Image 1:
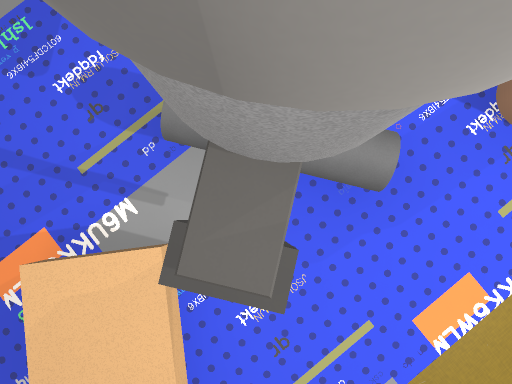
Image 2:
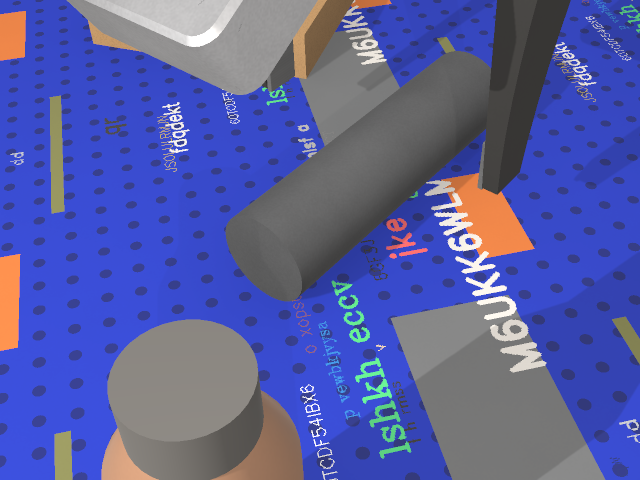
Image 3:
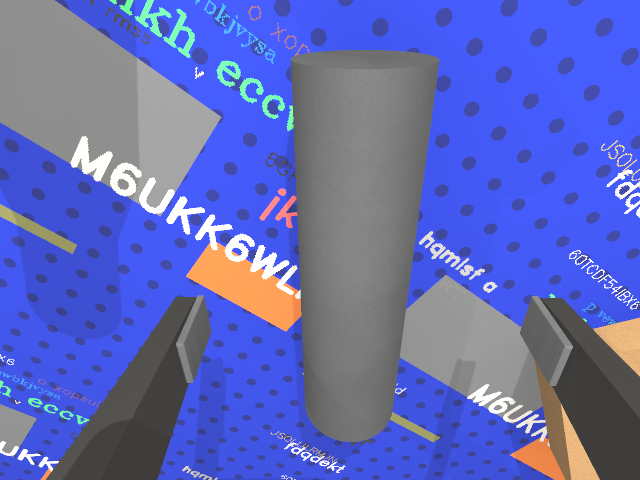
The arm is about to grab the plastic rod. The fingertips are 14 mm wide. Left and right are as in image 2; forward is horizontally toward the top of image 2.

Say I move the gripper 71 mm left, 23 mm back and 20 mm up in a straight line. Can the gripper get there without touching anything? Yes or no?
Yes
